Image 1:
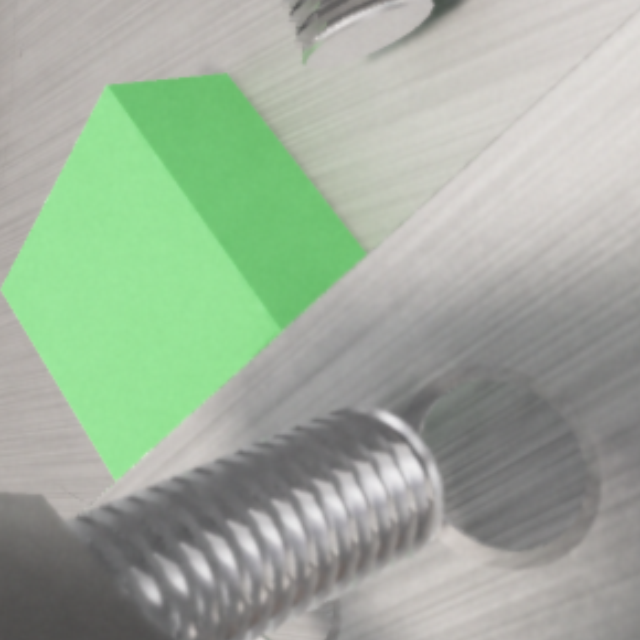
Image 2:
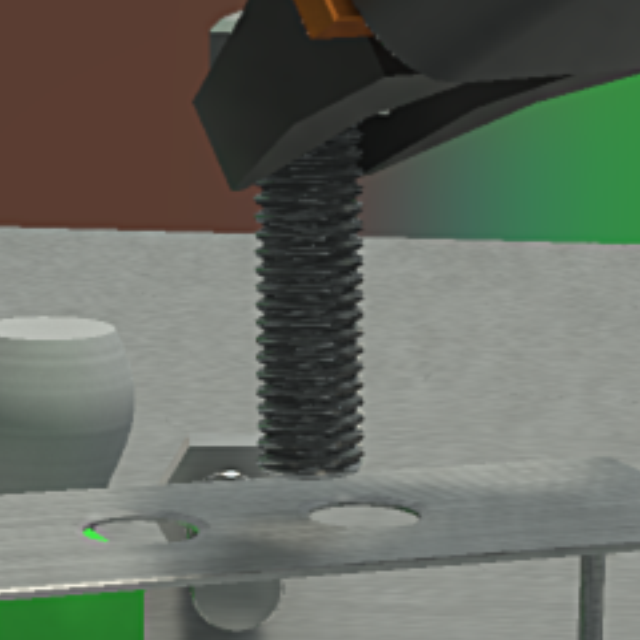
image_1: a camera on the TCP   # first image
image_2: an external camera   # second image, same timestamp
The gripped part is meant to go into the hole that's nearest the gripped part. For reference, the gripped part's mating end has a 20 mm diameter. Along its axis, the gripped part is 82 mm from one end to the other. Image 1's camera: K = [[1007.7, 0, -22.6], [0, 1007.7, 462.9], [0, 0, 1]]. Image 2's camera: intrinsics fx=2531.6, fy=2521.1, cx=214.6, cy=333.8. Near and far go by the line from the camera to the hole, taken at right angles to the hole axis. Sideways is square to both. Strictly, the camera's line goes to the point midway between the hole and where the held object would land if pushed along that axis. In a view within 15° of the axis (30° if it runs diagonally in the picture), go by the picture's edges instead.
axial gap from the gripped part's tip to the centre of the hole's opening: 7.6 mm
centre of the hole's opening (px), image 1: (490, 468)
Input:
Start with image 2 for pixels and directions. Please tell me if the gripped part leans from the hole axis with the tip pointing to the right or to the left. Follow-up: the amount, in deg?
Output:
2° right
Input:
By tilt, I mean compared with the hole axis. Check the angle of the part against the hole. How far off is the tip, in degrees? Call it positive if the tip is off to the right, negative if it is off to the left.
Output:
+2°
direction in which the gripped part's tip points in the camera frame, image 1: [0.84, -0.30, 0.46]
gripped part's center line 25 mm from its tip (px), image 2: (309, 332)
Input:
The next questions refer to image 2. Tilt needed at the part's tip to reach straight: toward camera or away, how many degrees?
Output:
Toward, 2°
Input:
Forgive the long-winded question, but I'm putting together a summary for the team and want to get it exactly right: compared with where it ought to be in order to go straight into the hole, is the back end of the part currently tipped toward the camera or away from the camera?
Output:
Toward
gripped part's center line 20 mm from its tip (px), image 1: (257, 535)
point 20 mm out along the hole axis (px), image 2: (366, 403)
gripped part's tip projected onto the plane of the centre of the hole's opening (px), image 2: (310, 507)
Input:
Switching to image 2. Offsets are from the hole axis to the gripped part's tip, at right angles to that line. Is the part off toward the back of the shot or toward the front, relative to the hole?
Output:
Toward the back
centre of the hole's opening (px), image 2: (364, 510)
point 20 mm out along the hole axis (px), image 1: (380, 517)
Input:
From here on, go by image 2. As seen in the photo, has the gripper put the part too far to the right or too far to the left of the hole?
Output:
It has put it too far to the left.
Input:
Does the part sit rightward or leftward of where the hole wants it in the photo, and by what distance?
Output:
Leftward, 9.8 mm
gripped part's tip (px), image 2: (310, 467)
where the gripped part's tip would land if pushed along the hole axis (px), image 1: (414, 464)
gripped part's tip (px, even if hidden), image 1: (375, 480)
